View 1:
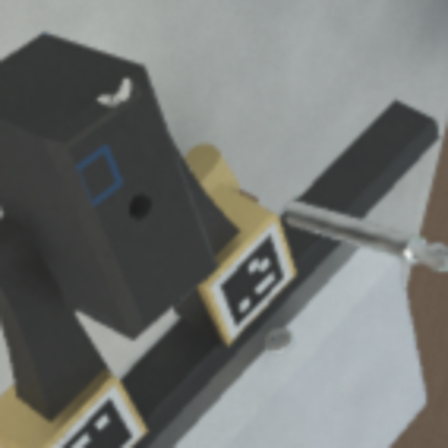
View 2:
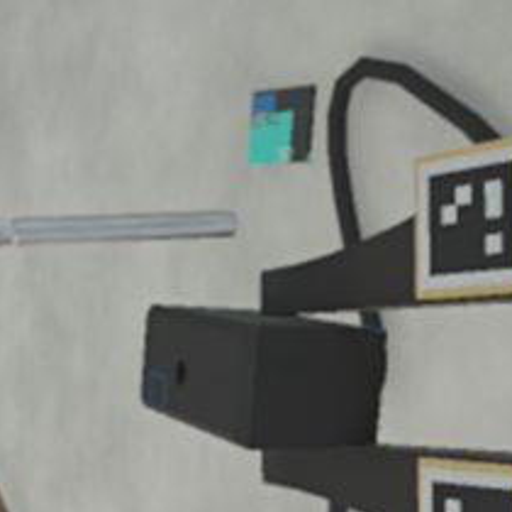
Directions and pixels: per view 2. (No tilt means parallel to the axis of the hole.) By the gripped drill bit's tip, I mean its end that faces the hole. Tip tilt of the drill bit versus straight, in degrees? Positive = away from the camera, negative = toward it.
-13°

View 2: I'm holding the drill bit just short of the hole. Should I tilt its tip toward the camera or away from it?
Away from the camera.

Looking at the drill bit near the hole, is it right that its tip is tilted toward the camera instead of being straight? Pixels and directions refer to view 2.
Yes

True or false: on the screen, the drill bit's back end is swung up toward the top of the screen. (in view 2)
False

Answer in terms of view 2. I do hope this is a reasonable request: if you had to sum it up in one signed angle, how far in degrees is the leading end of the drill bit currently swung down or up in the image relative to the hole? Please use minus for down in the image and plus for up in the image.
+6°

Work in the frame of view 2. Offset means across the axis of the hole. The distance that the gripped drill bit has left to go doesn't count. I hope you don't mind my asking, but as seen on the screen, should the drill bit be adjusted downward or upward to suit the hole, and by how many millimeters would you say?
Downward, 20.3 mm

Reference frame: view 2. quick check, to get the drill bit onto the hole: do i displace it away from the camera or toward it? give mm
away from the camera, 16.9 mm

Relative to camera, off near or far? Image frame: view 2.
Near

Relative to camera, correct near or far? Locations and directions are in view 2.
Far
